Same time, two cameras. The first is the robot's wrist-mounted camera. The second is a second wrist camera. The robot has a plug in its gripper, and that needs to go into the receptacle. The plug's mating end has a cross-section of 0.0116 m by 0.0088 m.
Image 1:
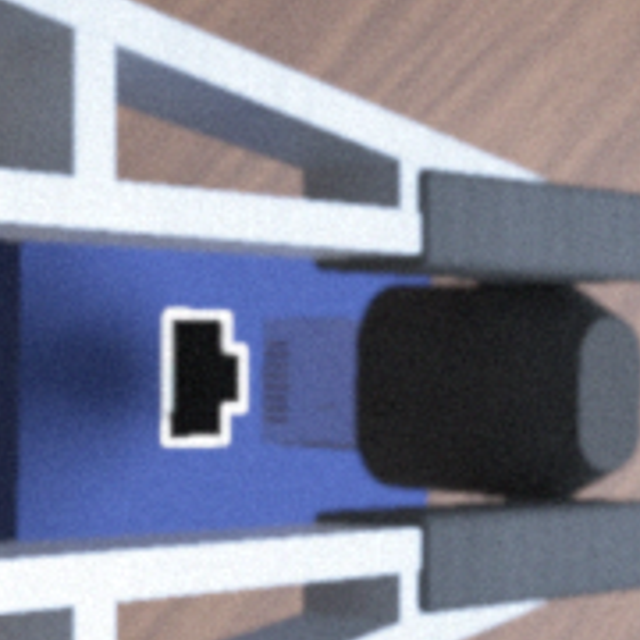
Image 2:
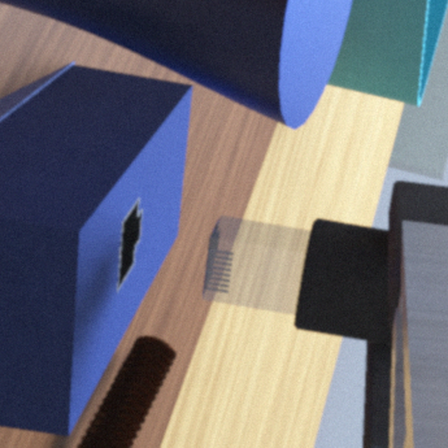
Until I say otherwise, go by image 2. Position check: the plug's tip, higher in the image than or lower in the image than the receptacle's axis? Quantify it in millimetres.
0.0 mm
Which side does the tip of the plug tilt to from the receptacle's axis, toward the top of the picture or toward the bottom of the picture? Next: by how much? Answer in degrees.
1° up
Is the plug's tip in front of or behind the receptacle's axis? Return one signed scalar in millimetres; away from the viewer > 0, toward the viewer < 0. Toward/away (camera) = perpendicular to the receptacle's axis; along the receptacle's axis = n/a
0.1
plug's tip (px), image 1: (287, 381)
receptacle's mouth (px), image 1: (196, 378)
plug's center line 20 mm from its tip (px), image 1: (439, 387)
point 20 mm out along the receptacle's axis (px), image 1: (337, 382)
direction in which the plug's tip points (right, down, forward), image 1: [-0.74, -0.03, 0.67]
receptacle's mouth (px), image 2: (128, 243)
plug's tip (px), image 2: (210, 256)
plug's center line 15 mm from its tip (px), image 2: (303, 272)
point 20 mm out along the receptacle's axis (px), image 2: (253, 263)
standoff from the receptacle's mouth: 13.1 mm
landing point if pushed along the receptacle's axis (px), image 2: (128, 243)
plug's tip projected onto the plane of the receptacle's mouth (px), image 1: (197, 378)
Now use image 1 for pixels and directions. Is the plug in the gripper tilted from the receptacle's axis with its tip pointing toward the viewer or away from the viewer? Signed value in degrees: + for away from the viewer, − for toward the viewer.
1
